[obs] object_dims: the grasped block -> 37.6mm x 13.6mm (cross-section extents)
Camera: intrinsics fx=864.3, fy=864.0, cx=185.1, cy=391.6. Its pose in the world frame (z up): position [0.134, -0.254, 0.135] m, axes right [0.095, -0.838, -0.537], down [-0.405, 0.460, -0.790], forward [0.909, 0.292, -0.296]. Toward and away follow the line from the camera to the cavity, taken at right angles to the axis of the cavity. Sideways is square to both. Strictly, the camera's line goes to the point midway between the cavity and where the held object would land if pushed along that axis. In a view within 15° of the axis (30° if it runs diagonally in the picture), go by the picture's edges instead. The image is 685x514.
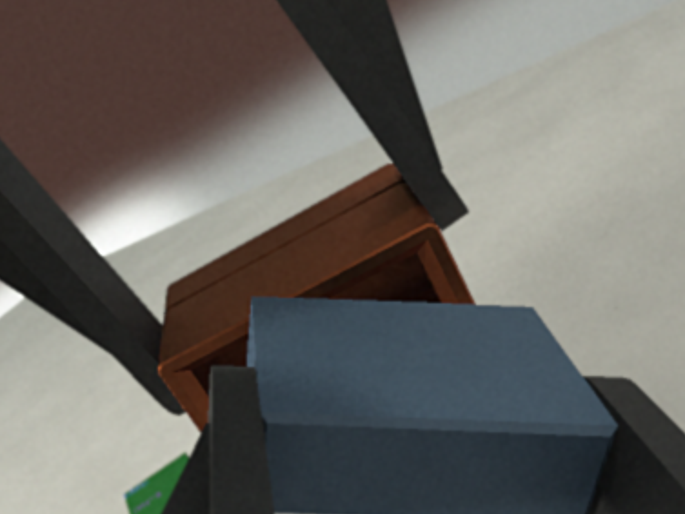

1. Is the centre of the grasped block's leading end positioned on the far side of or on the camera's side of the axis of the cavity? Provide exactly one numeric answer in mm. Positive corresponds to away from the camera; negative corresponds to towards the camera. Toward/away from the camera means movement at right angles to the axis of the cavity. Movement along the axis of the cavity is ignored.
-4.6
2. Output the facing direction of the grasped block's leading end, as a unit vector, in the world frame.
[0.99, -0.02, 0.13]
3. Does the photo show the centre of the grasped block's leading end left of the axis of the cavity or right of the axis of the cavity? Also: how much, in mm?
Right, 8.9 mm
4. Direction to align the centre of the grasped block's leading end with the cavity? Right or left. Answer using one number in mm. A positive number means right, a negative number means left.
-8.9
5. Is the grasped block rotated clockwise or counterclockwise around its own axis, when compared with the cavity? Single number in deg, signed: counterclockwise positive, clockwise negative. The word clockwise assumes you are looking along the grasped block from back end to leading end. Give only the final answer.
-33
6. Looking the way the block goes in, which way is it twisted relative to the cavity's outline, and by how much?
Clockwise, 33°
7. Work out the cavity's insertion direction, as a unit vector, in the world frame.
[0.99, 0.00, 0.13]
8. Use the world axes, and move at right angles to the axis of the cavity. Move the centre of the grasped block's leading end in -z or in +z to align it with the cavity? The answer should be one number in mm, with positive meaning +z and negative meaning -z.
-2.5
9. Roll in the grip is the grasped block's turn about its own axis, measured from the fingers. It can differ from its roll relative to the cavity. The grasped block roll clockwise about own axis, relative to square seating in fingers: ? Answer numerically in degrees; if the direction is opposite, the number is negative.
0
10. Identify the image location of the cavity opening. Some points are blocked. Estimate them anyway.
(322, 356)
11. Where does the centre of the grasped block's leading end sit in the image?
(383, 343)
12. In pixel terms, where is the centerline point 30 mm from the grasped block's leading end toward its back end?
(427, 471)
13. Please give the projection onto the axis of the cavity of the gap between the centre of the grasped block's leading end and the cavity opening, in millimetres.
9.9 mm
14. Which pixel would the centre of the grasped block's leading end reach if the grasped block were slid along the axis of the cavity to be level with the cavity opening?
(371, 313)
